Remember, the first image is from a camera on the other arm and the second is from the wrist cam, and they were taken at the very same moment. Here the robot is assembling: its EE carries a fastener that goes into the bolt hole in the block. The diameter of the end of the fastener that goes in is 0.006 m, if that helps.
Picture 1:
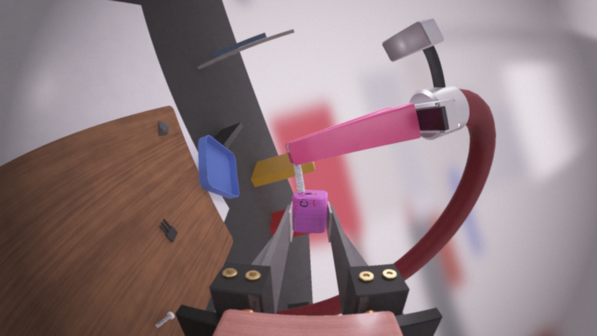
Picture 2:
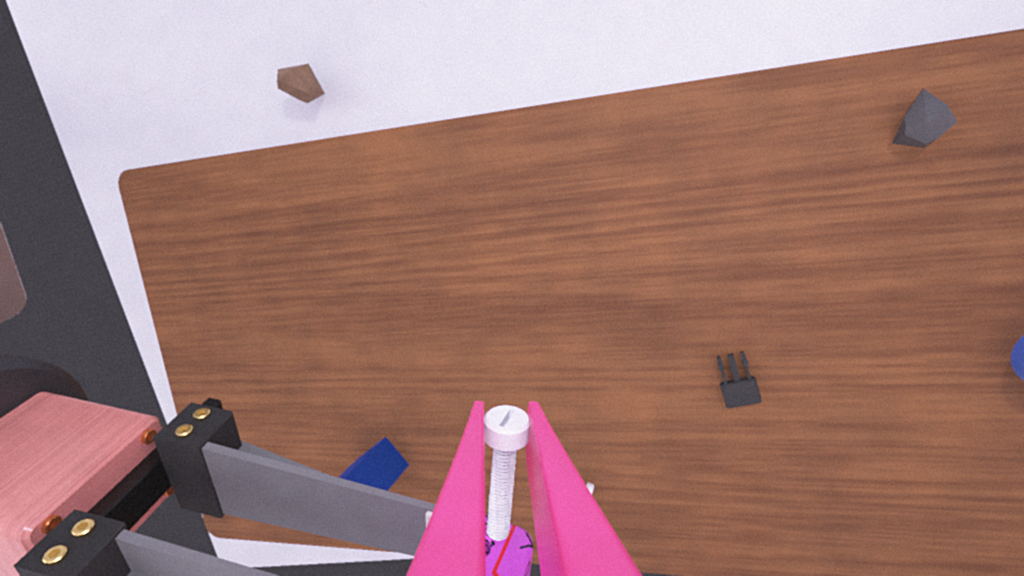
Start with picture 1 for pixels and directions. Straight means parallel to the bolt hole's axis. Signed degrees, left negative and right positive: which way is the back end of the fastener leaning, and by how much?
-9°

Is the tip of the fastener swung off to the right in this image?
Yes.

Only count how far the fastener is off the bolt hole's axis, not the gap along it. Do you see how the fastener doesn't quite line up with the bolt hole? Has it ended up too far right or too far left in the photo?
It's ended up too far left.

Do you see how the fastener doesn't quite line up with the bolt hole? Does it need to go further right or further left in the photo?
It needs to go further right.

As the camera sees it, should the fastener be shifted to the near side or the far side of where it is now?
the near side

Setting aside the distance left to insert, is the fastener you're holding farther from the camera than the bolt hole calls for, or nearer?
Farther
